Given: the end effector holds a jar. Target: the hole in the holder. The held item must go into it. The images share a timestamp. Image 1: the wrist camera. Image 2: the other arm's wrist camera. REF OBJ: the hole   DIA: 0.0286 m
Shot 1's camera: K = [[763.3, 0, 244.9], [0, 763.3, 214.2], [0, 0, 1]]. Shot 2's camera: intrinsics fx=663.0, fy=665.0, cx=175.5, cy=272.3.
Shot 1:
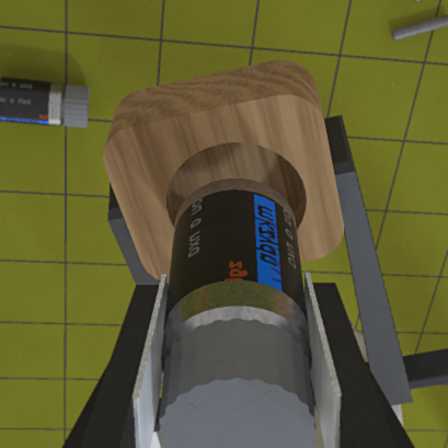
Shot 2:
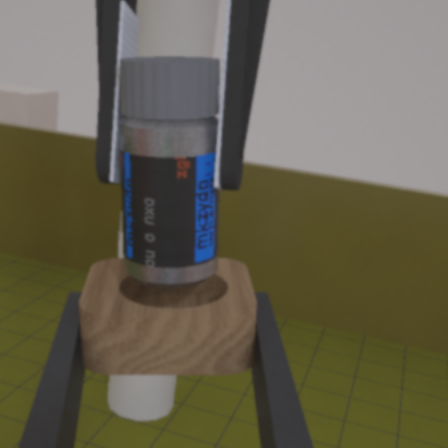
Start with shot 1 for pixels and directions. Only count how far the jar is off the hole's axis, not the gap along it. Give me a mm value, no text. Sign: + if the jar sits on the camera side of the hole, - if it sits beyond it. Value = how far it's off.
-2.0
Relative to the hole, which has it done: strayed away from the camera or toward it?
away
